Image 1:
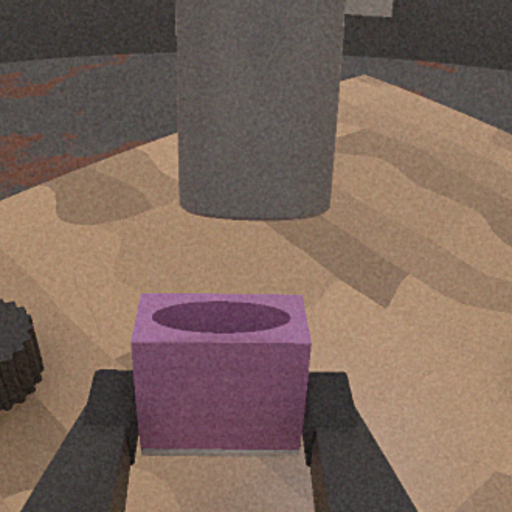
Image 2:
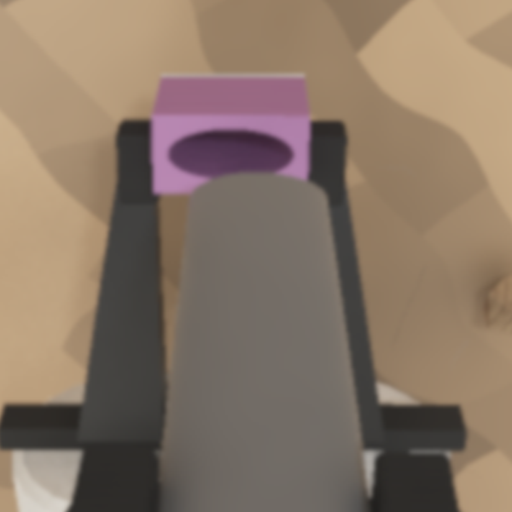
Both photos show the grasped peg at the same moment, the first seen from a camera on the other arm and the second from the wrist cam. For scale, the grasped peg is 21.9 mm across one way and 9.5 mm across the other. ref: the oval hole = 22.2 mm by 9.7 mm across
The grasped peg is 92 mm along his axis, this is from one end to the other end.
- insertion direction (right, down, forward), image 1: [-0.01, 0.81, 0.59]
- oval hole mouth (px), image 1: [221, 316]

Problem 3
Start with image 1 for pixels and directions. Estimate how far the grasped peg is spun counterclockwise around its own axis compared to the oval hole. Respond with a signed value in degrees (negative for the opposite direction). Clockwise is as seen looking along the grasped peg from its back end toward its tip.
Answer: 0
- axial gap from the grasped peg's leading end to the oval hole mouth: 18.2 mm
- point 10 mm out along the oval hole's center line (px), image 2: [229, 177]
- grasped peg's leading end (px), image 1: [254, 210]

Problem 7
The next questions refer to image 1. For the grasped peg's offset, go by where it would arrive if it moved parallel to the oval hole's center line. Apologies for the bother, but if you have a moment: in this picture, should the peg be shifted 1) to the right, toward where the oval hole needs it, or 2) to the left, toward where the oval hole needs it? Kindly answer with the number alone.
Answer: 2

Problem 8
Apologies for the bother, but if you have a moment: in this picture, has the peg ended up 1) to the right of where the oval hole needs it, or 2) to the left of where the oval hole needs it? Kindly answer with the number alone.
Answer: 1
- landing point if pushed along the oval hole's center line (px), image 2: [257, 154]
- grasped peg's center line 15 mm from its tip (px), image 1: [258, 110]
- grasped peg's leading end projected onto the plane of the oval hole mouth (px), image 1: [251, 316]

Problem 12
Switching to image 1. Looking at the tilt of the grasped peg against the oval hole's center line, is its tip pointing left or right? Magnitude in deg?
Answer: 0 deg
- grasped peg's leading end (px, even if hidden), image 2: [258, 197]
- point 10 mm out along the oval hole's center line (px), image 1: [221, 260]
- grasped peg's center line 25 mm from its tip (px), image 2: [259, 270]
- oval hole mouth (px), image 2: [230, 154]
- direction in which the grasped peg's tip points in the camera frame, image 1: [-0.01, 0.81, 0.59]
